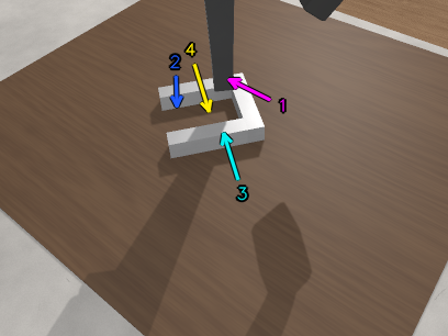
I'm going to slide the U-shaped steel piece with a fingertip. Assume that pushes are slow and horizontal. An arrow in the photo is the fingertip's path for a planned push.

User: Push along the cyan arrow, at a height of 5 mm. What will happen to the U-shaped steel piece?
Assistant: It slides along with almost no turn.
